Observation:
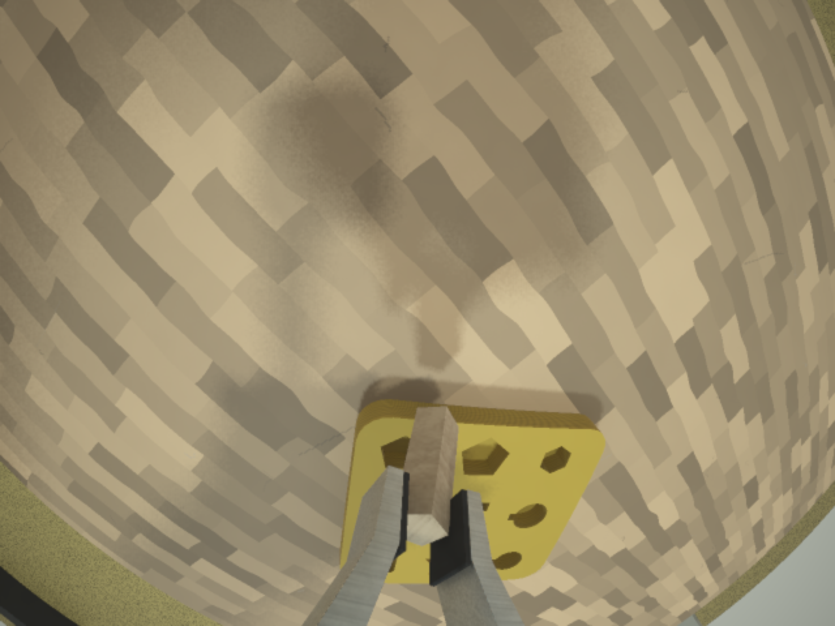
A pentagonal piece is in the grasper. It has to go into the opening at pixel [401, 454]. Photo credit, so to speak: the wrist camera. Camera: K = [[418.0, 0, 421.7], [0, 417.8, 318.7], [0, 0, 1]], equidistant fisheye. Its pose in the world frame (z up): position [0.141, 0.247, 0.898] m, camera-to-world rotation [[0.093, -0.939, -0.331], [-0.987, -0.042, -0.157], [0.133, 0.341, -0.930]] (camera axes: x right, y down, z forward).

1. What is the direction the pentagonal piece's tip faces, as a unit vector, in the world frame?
[0.13, -0.25, -0.96]

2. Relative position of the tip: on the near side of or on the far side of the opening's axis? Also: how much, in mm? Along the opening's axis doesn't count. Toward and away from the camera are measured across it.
17.2 mm to the near side

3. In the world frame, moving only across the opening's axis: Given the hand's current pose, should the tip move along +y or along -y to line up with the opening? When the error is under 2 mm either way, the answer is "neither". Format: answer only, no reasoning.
+y

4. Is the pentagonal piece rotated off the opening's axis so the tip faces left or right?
Right

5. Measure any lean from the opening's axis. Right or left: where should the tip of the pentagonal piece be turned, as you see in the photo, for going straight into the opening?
left

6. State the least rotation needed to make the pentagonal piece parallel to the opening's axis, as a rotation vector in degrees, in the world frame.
[14, 8, 0]

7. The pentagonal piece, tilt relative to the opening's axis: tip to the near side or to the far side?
Near side

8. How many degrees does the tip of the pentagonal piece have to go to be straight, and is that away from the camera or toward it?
4.0°, away from the camera

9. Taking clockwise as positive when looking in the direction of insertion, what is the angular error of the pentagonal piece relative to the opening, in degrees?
15.7°

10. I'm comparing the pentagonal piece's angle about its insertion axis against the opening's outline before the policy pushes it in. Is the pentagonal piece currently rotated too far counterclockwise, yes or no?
No.
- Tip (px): [434, 422]
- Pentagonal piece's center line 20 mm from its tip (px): [427, 466]
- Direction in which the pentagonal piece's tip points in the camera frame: [0.13, -0.44, 0.89]
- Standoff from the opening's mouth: 8.5 mm
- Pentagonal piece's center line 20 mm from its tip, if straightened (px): [445, 460]
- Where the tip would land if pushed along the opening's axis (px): [430, 408]
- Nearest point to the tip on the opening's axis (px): [404, 469]
